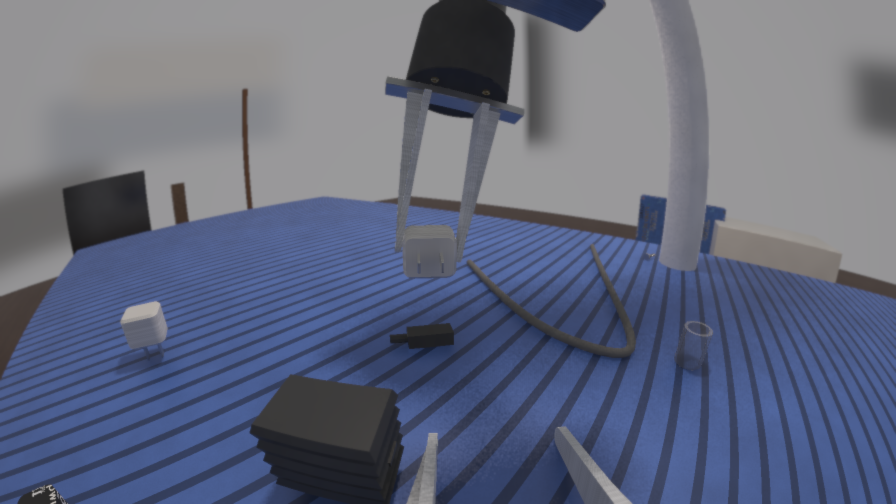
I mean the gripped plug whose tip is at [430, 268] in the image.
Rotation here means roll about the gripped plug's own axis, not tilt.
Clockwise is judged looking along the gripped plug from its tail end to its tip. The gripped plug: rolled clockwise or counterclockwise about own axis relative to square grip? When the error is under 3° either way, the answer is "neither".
clockwise
